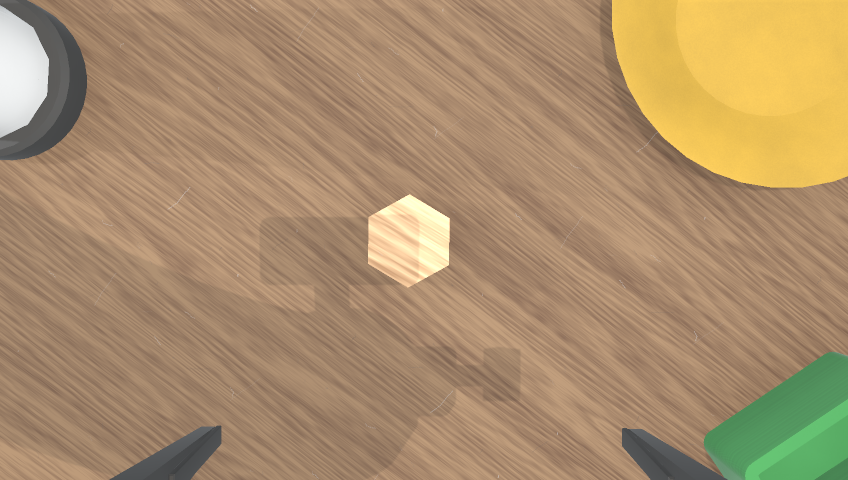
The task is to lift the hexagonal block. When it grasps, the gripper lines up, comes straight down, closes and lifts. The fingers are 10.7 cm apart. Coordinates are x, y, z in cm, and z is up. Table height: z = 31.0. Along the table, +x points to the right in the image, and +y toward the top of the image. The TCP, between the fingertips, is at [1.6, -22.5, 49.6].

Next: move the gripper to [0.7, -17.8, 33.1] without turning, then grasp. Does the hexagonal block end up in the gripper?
Yes.

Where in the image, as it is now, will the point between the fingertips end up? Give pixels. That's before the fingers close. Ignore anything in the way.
[406, 236]

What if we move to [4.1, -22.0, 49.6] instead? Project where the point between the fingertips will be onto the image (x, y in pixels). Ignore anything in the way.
[516, 417]

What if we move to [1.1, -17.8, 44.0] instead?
[410, 247]

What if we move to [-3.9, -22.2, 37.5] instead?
[304, 334]

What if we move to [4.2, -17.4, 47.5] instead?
[511, 242]

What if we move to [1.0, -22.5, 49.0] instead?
[402, 428]
